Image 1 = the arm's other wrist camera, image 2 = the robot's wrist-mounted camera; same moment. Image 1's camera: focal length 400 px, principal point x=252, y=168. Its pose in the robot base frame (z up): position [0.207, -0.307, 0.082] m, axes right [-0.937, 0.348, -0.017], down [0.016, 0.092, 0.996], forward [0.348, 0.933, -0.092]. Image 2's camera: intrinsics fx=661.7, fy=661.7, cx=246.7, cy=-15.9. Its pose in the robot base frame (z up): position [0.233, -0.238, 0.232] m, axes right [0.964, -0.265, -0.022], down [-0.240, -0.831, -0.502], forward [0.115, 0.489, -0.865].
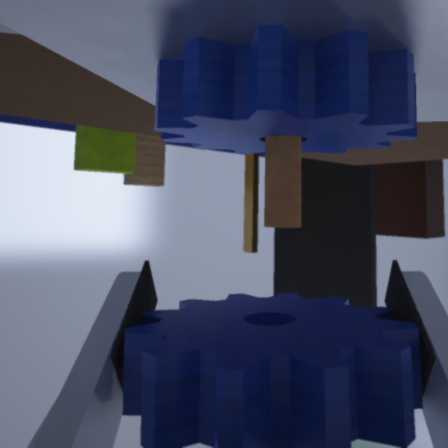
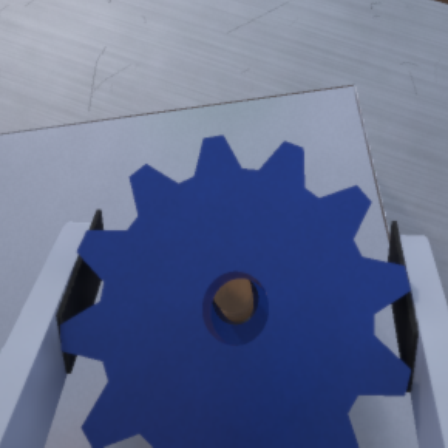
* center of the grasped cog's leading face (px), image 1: x=269, y=318
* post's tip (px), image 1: x=282, y=226
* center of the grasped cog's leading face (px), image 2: x=240, y=311
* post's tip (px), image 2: x=231, y=290
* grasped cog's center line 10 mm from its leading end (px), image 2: x=236, y=308
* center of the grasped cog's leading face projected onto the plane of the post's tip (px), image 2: x=243, y=318
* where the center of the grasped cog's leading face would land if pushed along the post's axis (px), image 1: x=270, y=227

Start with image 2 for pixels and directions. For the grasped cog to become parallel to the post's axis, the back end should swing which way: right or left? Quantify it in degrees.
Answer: 2° right

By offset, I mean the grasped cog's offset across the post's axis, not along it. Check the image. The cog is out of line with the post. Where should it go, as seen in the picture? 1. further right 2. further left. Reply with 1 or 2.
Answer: 2

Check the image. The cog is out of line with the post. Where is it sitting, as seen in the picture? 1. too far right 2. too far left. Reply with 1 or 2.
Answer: 1

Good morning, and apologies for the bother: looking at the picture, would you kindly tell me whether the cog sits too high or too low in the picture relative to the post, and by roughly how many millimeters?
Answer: Too low, by 5.0 mm

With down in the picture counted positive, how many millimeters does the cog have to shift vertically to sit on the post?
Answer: -5.0 mm

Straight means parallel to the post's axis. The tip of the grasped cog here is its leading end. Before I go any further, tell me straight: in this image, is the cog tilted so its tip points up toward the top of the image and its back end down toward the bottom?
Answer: Yes

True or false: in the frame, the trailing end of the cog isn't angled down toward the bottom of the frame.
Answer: False
